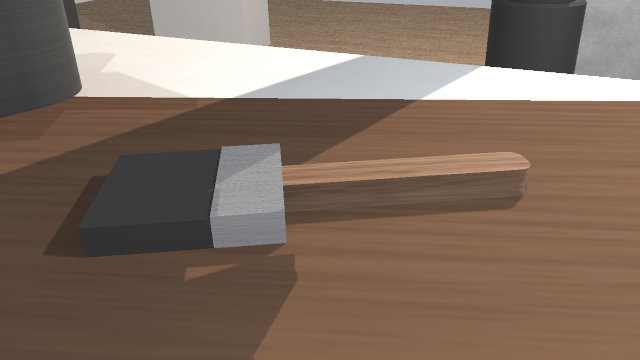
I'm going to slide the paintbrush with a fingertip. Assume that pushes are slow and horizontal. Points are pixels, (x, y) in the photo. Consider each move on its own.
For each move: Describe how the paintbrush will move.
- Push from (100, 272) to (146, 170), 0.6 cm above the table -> It slides, and turns clockwise by about 35° (seen from above).
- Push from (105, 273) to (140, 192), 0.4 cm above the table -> It slides, and turns clockwise by about 25° (seen from above).
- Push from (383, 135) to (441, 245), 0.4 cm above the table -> It slides, and turns clockwise by about 40° (seen from above).
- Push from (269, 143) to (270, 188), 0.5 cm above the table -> It slides along with almost no turn.
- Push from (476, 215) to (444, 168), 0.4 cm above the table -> It slides, and turns counterclockwise by about 15° (seen from above).
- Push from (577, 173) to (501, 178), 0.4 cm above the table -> It slides along with almost no turn.
